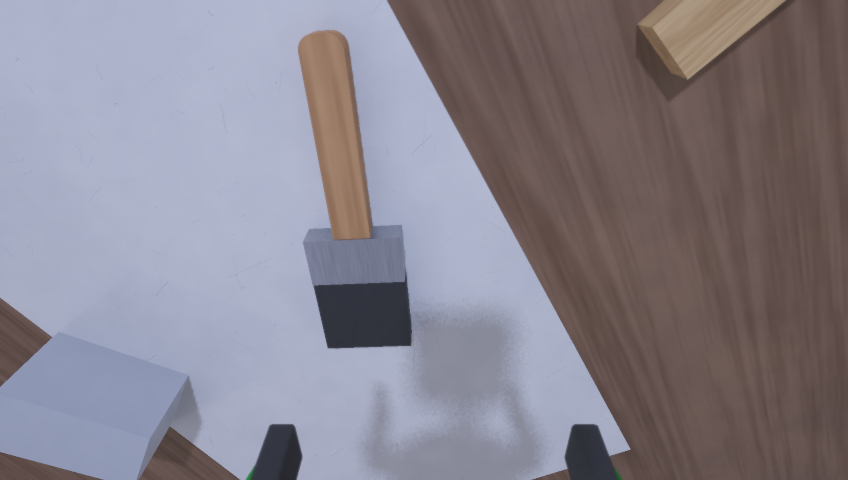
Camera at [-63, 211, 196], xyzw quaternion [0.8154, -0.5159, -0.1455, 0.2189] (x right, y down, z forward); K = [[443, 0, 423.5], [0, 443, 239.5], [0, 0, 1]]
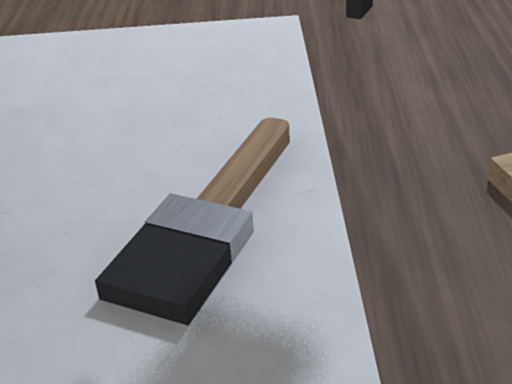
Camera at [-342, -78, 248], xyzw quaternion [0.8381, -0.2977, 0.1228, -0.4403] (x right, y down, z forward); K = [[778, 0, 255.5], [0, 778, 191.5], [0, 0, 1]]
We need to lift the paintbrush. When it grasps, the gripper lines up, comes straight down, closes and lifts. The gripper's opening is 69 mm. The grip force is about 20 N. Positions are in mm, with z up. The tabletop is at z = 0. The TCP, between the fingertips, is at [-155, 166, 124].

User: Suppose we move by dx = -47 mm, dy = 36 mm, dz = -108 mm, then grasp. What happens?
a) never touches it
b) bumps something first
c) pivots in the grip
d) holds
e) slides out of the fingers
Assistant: a
